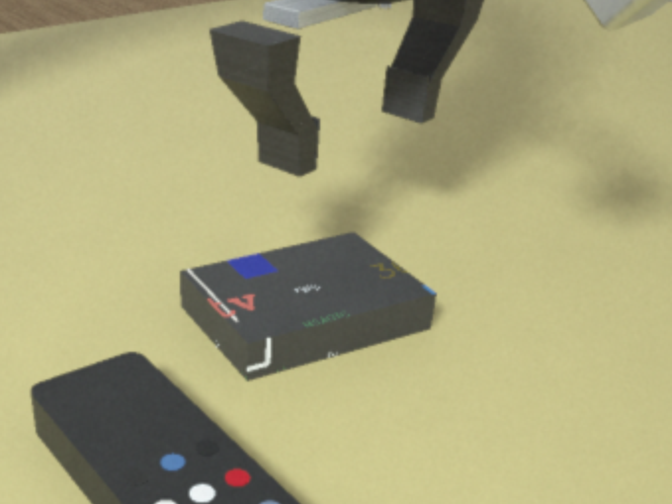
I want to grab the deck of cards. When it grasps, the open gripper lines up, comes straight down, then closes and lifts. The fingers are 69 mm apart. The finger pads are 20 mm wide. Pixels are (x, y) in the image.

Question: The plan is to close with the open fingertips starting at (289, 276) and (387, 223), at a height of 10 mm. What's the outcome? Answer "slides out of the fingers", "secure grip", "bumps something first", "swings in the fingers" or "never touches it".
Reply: bumps something first
